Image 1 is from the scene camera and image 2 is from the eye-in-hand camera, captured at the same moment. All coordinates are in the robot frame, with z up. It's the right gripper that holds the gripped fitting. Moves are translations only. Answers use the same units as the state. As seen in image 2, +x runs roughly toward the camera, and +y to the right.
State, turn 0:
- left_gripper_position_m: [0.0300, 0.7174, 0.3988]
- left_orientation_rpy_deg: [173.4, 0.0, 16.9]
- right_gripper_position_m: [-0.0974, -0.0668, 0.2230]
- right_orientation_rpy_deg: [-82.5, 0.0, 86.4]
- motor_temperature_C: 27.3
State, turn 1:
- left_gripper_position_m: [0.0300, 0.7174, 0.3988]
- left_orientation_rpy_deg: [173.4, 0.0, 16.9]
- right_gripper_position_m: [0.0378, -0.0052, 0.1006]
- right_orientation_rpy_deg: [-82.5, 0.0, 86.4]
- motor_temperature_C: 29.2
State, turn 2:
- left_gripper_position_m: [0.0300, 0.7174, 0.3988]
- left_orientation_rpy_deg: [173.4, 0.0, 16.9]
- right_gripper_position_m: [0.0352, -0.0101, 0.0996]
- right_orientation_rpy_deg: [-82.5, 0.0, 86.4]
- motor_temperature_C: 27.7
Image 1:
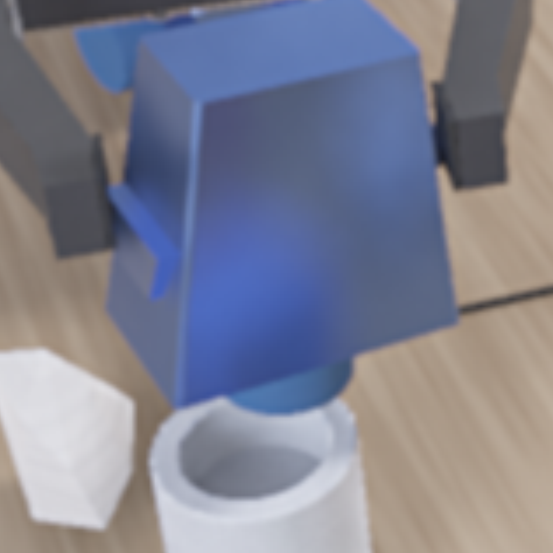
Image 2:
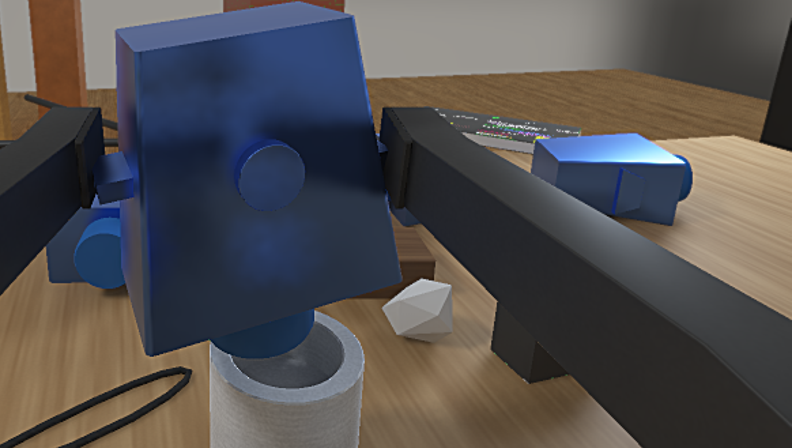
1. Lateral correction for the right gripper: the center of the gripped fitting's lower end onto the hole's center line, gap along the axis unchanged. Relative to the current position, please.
[-0.0047, 0.0076, 0.0000]
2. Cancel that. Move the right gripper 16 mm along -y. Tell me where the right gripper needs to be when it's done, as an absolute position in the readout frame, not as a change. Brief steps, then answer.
Now at [0.0352, -0.0101, 0.0996]
Move by [0.0000, -0.0160, 0.0000]
x: 0.0352 + 0.0000 = 0.0352
y: -0.0101 - 0.0160 = -0.0261
z: 0.0996 + 0.0000 = 0.0996
So: [0.0352, -0.0261, 0.0996]
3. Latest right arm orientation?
[-82.5, 0.0, 86.4]
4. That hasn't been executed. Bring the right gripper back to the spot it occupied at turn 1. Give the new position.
[0.0378, -0.0052, 0.1006]
